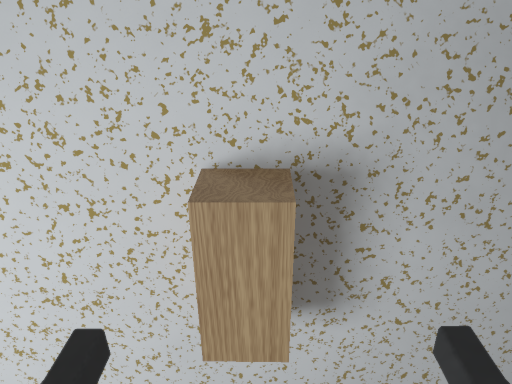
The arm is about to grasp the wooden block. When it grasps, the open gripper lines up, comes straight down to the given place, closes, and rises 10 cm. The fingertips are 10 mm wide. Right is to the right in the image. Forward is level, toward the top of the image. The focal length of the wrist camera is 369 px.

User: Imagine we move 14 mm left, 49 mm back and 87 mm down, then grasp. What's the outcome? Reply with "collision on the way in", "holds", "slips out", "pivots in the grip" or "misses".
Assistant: holds

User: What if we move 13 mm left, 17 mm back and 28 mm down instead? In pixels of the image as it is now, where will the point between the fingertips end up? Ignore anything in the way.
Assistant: (236, 315)
